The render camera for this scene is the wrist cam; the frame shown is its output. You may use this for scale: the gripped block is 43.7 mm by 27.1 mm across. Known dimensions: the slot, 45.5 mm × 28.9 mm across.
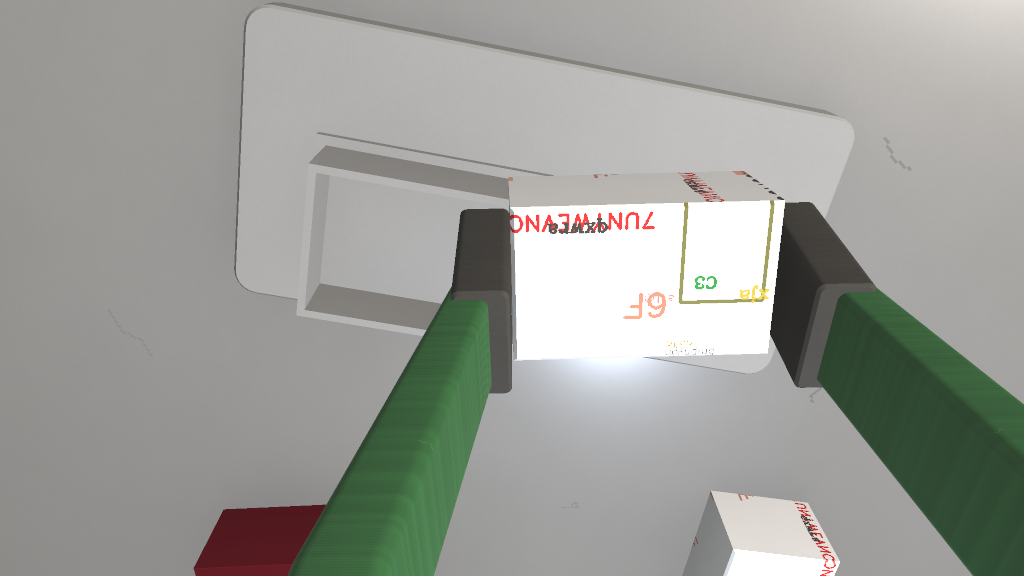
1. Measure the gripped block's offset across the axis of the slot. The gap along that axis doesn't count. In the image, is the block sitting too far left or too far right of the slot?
Right

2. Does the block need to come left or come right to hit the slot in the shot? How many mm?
Left, 39 mm

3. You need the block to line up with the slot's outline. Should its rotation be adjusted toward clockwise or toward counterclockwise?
It should be adjusted toward clockwise.

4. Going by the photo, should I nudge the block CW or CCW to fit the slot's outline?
Nudge it 12° CW.

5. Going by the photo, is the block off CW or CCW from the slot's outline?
It's off 12° CCW.

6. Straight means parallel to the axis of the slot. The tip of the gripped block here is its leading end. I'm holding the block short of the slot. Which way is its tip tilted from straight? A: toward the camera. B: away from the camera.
B

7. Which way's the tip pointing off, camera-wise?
Away from the camera.

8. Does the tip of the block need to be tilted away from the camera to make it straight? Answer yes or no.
no

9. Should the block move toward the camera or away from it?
away

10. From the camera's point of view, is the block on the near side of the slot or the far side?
The near side.

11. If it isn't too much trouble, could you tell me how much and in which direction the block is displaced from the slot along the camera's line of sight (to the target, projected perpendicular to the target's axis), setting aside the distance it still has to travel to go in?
2 mm toward the camera
